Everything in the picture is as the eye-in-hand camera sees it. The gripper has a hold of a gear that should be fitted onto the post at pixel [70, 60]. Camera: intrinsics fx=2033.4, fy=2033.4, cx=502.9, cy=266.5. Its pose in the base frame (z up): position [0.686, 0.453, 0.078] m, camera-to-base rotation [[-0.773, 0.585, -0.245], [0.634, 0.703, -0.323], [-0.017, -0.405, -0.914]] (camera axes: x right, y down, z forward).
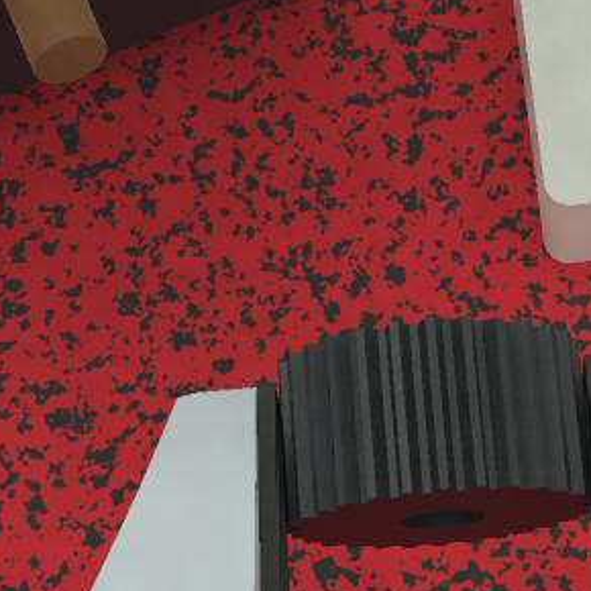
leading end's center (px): (428, 360)
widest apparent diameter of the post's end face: 77 px
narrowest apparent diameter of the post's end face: 41 px
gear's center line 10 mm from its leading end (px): (440, 496)
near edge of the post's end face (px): (60, 41)
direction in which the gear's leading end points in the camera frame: [-0.09, -0.95, 0.30]
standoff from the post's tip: 26.9 mm
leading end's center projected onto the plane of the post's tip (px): (290, 64)
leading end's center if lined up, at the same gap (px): (206, 384)
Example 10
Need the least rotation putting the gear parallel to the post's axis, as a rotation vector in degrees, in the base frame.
[6, -2, 19]
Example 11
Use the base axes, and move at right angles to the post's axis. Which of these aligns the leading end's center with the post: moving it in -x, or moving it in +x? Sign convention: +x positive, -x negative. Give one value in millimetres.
+14.8
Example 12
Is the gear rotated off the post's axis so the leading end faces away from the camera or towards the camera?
towards
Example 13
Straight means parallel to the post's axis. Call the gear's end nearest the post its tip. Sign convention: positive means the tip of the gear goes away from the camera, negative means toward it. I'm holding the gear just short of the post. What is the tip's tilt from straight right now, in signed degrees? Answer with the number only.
-5.9
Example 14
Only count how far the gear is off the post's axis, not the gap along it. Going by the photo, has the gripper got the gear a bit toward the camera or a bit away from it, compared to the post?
A bit away from the camera, 12.8 mm.
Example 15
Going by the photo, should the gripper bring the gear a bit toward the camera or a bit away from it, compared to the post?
A bit toward the camera, 12.8 mm.
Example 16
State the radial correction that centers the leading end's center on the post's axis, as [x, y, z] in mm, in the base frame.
[14.8, -4.0, 12.0]
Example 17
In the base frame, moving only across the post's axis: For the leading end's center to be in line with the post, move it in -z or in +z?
+z
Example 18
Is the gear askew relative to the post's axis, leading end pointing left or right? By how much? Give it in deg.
right, 19.2°
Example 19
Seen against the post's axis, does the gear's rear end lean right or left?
left
